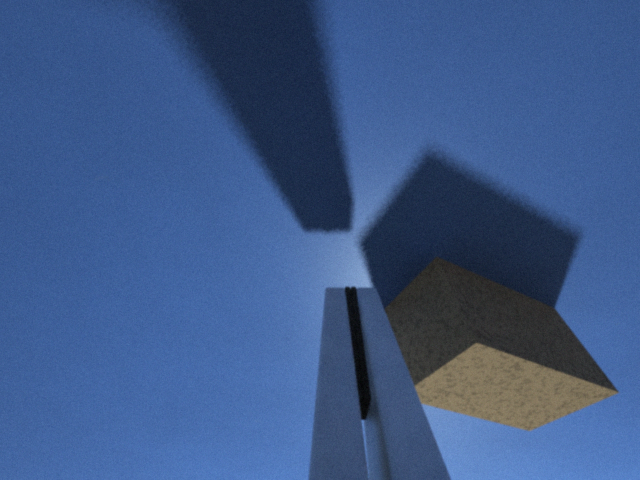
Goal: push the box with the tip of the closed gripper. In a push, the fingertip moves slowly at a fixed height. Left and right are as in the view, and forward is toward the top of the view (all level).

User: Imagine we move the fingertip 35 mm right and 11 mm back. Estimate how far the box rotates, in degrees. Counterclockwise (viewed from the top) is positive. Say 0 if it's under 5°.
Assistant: -7

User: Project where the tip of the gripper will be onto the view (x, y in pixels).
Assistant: [454, 319]

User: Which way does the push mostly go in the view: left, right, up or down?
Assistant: right

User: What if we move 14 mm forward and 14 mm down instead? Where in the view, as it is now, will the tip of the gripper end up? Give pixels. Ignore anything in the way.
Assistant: [348, 234]

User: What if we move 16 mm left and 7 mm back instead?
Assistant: [298, 312]
